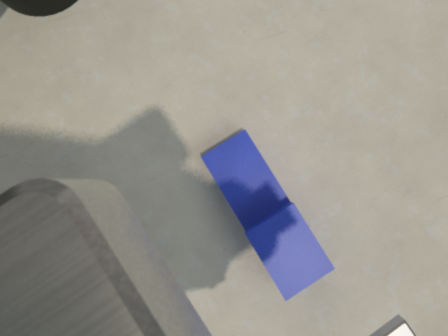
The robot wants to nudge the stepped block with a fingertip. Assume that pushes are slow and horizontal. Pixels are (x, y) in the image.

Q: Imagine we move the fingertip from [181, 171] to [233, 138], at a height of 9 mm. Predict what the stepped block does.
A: It slides, and turns clockwise by about 25° (seen from above).
